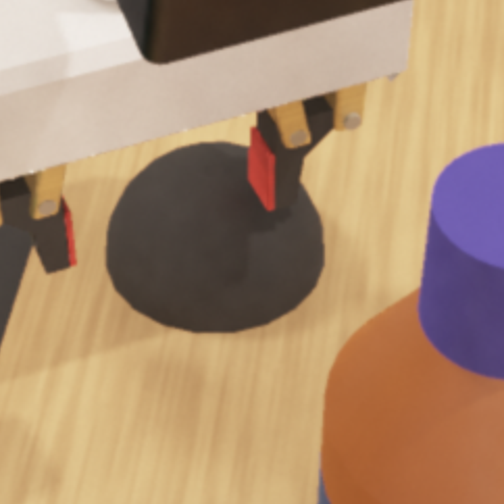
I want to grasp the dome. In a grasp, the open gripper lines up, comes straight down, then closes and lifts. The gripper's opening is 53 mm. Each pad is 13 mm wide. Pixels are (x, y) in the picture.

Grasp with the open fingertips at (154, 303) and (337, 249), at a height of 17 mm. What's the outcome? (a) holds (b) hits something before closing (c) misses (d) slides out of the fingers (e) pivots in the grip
d
